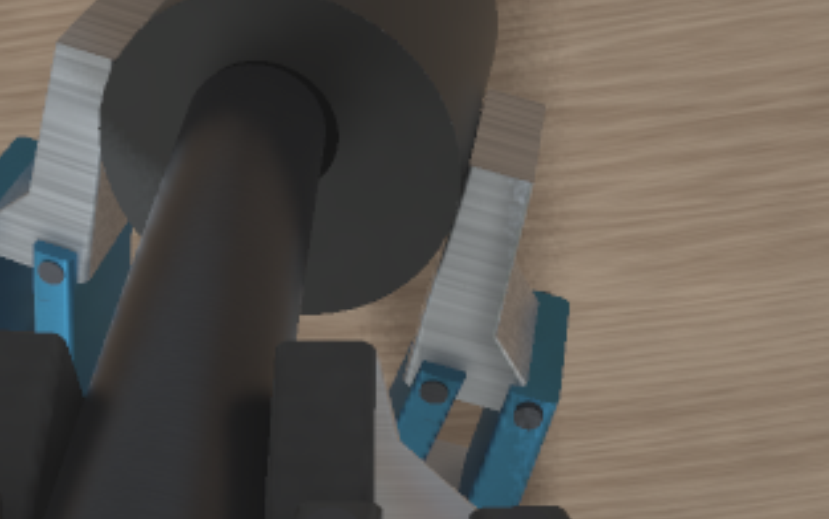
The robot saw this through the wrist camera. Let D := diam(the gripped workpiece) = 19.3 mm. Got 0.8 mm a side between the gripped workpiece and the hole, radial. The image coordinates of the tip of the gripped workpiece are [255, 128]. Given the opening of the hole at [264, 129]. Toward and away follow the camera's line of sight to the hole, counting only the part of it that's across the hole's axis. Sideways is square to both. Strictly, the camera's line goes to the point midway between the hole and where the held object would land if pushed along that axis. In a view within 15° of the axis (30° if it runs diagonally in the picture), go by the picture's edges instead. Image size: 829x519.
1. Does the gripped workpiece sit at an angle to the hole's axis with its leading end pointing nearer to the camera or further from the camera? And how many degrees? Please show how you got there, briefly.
Leading end at [255, 128]
50 mm back along its center line: [201, 346]
If it were straight, that would be at [131, 343]
The difference has a component of 28.2 px nearer to the camera
At about 7.01 px/mm, that's 28.2 / 7.01 = 4.0 mm
Its rear end leans asin(4.0 / 50) = 5° that way, so its leading end points further from the camera
So: 5° further
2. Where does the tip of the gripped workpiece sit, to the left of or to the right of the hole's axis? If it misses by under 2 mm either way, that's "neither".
neither
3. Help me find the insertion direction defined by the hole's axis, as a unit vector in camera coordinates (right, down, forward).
[0.17, -0.35, 0.92]
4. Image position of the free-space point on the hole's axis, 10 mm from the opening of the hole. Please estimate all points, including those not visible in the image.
[245, 163]
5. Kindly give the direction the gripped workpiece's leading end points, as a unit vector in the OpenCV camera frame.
[0.02, -0.35, 0.94]
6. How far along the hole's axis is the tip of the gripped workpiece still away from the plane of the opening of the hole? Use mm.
1.6 mm
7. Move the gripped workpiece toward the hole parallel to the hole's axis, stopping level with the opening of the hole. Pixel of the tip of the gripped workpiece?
[258, 122]
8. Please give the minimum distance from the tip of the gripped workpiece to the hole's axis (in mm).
1.3
